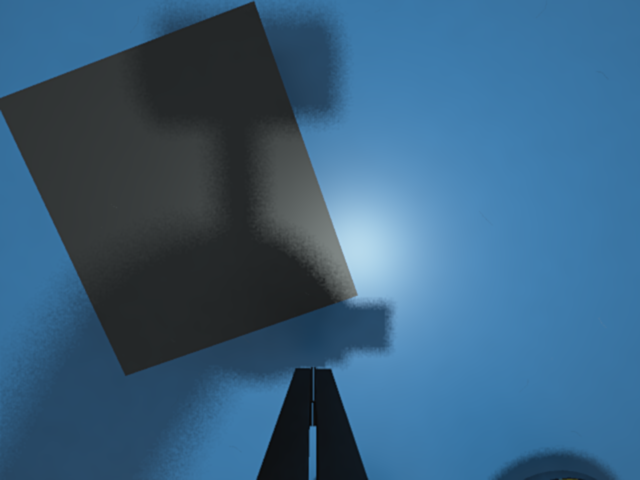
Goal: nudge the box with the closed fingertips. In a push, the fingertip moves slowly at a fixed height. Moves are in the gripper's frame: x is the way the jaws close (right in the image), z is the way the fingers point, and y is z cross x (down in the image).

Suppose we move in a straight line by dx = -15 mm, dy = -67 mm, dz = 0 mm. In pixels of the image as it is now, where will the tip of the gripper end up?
(278, 227)

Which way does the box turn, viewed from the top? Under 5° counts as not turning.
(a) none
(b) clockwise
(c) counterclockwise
c

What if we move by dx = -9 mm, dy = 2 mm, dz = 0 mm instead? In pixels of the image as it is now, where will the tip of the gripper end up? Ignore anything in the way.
(293, 383)

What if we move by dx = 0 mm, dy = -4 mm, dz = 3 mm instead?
(313, 366)

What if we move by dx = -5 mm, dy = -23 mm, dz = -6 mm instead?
(300, 335)

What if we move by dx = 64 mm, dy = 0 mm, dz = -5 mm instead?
(462, 384)
